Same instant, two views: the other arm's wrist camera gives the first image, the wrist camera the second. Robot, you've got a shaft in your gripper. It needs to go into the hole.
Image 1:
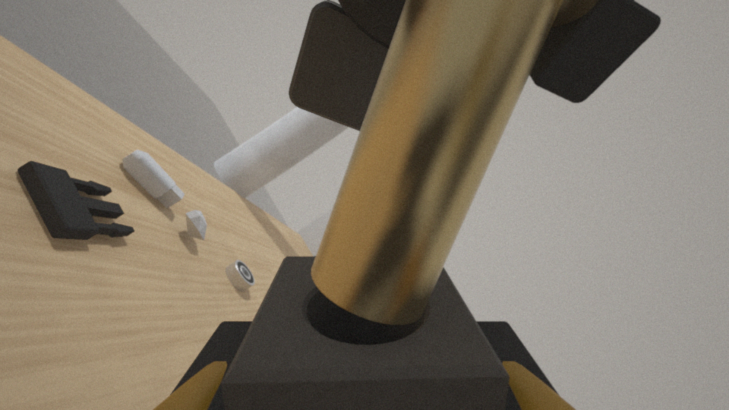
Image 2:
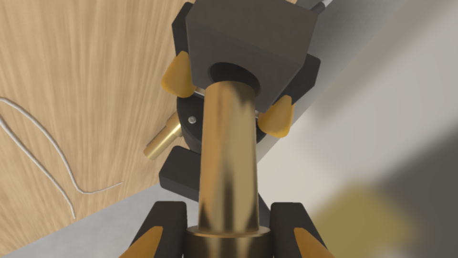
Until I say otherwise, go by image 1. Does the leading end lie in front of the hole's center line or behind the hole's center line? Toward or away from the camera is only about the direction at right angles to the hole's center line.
in front
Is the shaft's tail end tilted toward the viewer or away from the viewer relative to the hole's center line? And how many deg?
2° away
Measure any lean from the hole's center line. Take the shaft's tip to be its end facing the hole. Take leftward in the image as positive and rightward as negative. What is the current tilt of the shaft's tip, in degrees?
20°
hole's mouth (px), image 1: (366, 302)
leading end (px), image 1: (367, 286)
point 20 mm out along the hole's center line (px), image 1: (366, 201)
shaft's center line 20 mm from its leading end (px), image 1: (408, 183)
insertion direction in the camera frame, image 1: [0.00, 0.97, 0.26]
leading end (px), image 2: (229, 94)
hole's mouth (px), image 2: (233, 82)
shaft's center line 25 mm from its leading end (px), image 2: (229, 152)
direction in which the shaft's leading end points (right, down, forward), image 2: [0.01, -0.95, 0.32]
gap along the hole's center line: 5 mm
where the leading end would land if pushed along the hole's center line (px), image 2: (233, 85)
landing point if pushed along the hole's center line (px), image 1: (367, 309)
